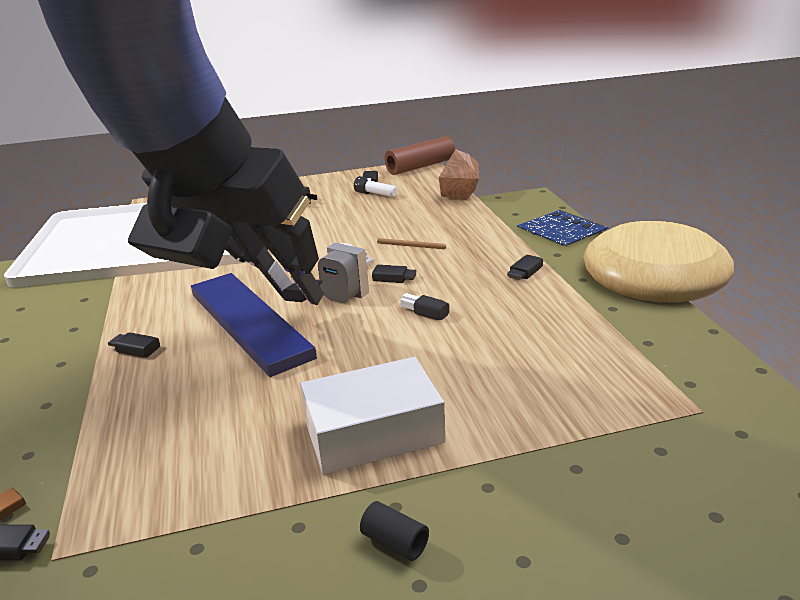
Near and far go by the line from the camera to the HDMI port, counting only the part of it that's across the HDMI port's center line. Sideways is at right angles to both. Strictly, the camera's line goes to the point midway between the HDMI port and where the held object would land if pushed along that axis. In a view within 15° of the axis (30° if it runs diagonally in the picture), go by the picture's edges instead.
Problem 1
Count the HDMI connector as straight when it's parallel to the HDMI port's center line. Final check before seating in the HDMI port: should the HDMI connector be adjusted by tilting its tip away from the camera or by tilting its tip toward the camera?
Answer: It should be adjusted by tilting its tip 16° toward the camera.
